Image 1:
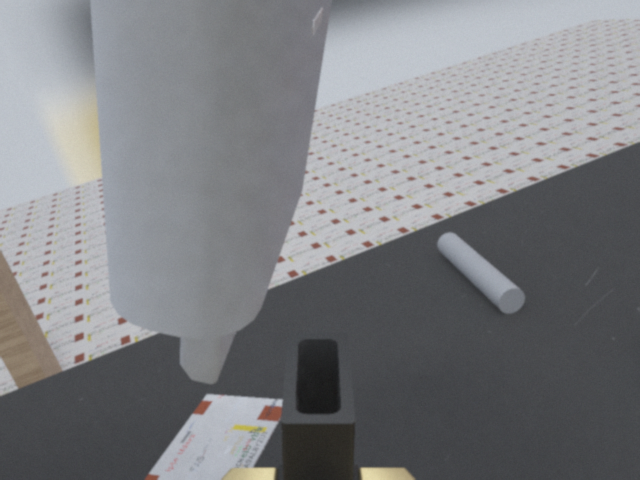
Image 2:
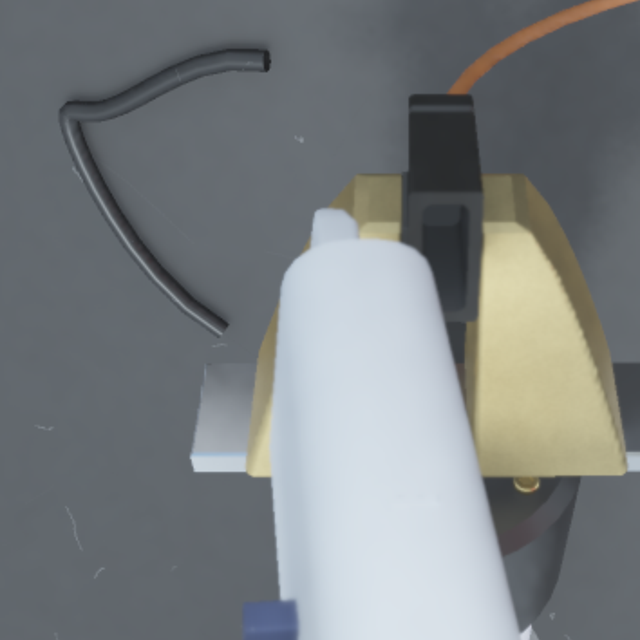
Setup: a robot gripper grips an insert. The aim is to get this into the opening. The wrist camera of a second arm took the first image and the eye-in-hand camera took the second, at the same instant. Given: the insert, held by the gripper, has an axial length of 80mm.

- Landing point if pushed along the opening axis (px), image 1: (214, 359)
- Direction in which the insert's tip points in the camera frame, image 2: [-0.15, -0.71, 0.69]
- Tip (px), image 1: (213, 352)
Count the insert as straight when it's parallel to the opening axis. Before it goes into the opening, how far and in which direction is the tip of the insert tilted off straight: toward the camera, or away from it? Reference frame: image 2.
9° toward the camera
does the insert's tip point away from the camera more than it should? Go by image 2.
no
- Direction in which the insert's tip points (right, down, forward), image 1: [-0.15, 0.82, 0.56]
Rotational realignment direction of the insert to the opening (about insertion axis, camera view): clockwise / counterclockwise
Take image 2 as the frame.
counterclockwise
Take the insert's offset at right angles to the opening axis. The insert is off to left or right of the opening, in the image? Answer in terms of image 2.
Left
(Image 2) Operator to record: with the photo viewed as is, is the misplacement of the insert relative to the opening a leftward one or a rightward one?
Leftward
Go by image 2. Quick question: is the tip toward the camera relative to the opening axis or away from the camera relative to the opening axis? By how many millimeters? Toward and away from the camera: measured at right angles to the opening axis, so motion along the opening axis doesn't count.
Toward, 2.7 mm
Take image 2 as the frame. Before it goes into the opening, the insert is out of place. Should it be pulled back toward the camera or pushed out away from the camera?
Pushed out
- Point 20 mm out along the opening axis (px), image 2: (449, 350)
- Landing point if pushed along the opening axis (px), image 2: (327, 239)
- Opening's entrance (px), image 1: (318, 373)
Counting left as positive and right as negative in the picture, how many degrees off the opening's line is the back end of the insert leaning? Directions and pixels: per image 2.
-9°
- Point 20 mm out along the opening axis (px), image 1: (318, 252)
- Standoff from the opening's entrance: 1.2 mm
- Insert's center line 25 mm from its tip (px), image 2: (347, 384)
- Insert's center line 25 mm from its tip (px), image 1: (223, 214)
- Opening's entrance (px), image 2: (444, 259)
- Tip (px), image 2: (326, 244)
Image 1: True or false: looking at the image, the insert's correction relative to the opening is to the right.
True
